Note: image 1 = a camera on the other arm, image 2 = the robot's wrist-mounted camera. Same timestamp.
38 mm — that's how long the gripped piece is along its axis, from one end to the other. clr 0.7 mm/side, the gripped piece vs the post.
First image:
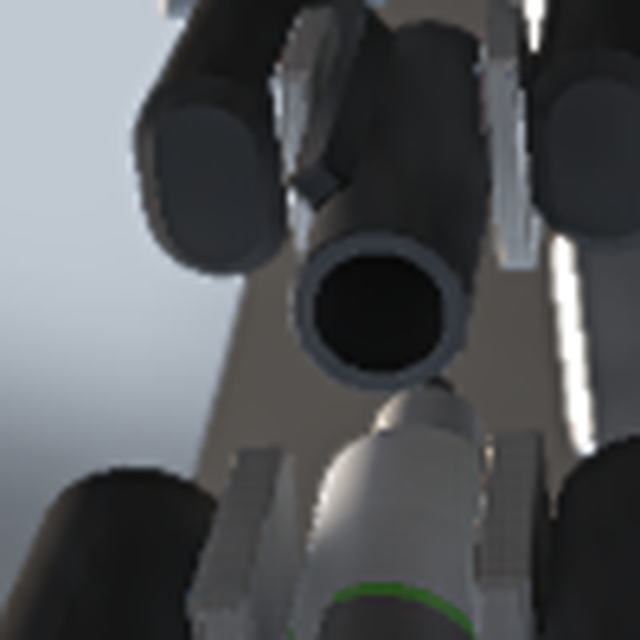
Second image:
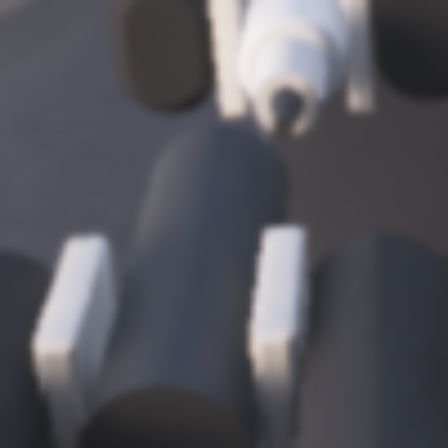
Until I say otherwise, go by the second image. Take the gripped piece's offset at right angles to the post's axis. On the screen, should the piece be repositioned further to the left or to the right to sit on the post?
It should be repositioned further to the right.
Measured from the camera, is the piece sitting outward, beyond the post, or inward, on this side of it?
Outward
